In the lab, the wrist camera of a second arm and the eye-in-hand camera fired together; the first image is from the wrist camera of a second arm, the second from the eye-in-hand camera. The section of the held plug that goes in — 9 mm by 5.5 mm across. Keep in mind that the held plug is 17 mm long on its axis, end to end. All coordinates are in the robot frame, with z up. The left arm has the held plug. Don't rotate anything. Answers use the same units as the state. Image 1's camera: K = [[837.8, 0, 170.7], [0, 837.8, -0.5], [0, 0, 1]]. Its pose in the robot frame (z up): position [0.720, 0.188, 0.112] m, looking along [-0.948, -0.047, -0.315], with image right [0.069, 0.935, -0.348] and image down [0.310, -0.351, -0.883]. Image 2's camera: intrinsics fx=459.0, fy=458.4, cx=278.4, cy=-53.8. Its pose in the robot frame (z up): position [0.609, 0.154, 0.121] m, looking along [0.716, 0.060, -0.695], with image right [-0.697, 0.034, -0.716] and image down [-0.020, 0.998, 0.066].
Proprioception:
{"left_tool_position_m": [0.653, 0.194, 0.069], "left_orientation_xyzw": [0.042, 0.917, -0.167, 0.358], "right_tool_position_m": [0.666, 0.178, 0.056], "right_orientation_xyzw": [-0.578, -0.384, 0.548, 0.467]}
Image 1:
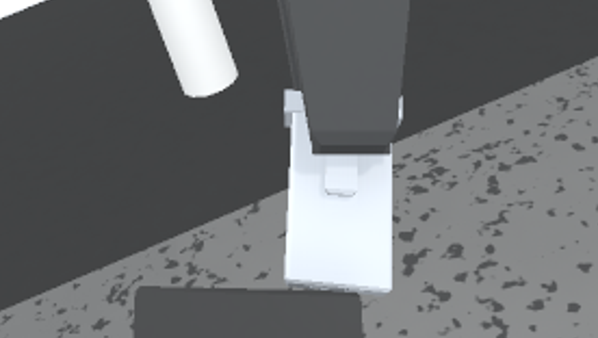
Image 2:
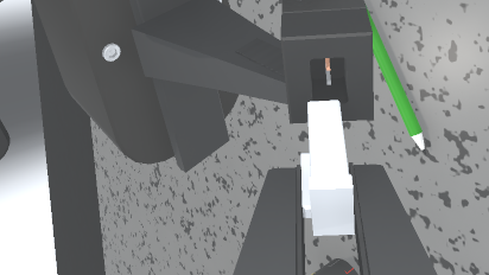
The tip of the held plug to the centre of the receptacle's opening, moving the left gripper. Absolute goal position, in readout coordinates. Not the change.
[0.651, 0.187, 0.070]
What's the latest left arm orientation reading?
[0.042, 0.917, -0.167, 0.358]
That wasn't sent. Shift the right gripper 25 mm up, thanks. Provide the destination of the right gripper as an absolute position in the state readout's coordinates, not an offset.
[0.666, 0.178, 0.081]
